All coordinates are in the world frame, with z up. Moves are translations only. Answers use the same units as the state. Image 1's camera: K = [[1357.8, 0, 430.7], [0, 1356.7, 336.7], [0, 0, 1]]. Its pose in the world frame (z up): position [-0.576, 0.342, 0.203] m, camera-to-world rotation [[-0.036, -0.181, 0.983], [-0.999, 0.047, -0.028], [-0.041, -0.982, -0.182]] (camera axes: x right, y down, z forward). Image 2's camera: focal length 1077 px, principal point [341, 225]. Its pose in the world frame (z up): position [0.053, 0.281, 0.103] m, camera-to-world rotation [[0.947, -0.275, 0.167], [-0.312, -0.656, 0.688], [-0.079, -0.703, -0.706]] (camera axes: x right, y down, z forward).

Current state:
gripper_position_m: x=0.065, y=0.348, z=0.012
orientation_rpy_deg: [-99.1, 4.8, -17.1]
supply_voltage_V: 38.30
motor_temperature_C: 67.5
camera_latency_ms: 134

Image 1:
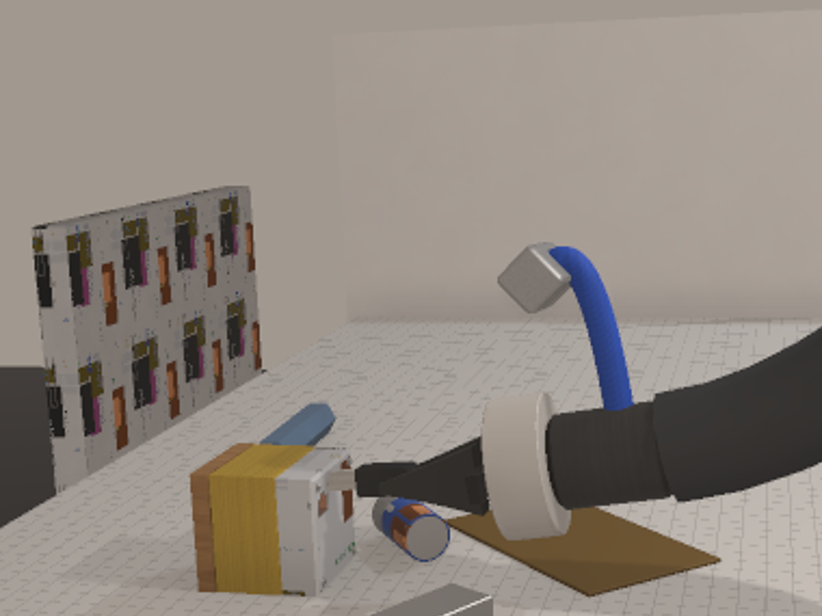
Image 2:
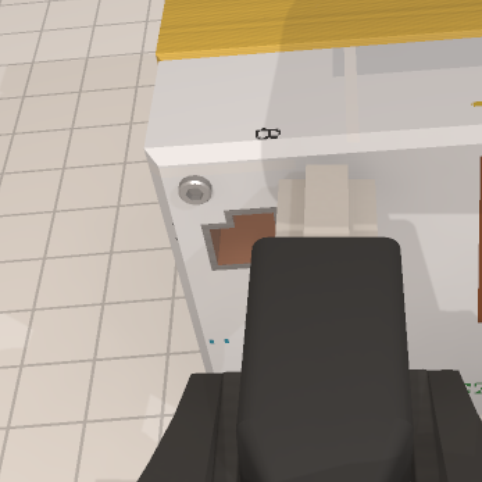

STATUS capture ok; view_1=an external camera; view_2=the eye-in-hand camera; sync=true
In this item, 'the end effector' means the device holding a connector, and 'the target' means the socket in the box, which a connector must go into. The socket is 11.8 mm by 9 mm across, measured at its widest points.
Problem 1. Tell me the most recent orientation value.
[-99.1, 4.8, -17.1]
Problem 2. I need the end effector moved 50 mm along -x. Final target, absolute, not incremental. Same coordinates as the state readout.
x=0.015, y=0.348, z=0.012
